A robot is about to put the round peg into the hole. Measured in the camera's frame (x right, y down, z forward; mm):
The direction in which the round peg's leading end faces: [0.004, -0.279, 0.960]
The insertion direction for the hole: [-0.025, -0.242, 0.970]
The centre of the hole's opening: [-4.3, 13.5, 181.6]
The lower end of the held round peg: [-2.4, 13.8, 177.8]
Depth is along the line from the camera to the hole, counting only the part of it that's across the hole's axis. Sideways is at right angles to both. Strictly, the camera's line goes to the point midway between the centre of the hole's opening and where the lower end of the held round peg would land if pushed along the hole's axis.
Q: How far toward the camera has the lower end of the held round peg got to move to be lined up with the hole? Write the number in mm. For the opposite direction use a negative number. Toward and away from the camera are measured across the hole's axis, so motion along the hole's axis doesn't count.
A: -0.6
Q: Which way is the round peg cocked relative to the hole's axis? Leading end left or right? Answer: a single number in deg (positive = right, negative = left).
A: 2
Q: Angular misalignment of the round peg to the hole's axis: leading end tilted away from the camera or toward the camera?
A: toward
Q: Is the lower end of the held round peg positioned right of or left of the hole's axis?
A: right
